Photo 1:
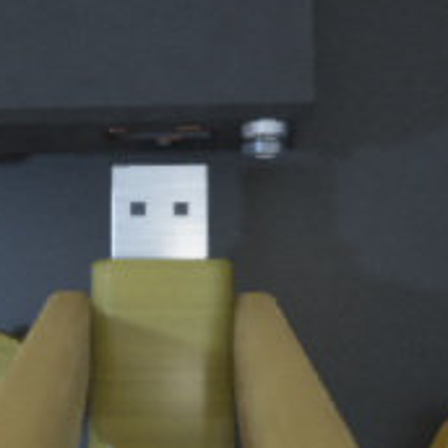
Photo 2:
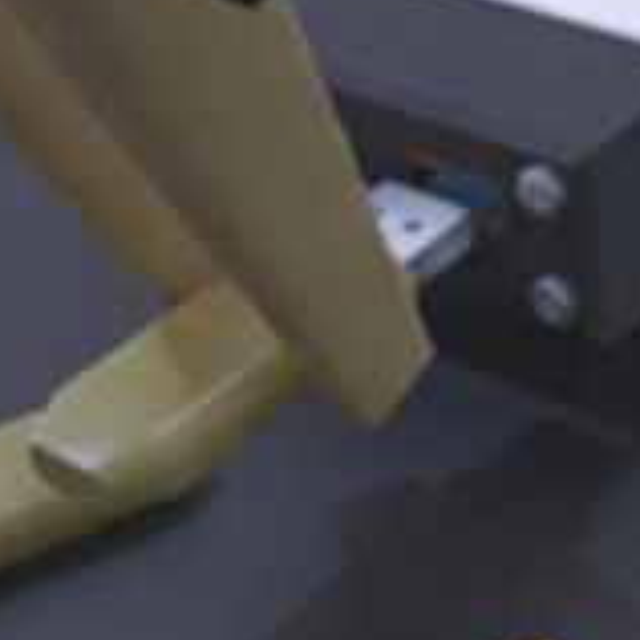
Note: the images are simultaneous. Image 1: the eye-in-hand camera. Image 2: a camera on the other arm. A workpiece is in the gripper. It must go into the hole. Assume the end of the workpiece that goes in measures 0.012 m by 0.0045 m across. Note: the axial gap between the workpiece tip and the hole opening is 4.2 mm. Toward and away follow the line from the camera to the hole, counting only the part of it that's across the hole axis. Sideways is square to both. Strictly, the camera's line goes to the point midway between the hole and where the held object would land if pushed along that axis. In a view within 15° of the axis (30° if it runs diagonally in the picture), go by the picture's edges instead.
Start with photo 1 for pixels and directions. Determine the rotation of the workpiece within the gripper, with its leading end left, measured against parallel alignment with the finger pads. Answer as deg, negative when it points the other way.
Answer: 1

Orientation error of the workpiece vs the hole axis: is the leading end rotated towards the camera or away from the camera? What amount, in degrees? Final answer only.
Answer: 0°

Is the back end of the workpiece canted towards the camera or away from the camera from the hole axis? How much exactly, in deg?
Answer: 0°

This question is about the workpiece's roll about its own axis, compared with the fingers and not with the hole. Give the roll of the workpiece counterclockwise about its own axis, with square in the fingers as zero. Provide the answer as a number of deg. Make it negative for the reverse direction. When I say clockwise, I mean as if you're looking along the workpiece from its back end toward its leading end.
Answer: 5
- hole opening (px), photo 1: [160, 134]
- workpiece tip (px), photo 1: [160, 166]
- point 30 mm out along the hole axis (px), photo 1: [160, 371]
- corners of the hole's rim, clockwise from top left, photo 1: [108, 131], [209, 129], [210, 137], [113, 138]
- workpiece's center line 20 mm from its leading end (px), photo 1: [161, 324]
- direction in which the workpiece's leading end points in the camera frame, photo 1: [-0.01, -0.99, 0.16]
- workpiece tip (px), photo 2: [430, 212]
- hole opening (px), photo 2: [454, 194]
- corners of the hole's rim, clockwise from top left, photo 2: [408, 158], [496, 189], [501, 230], [414, 198]
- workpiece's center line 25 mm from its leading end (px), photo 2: [271, 329]
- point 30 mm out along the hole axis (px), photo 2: [265, 333]
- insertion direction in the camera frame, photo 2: [0.58, -0.46, 0.67]
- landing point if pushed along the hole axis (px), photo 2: [455, 193]
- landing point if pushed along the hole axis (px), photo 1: [160, 134]
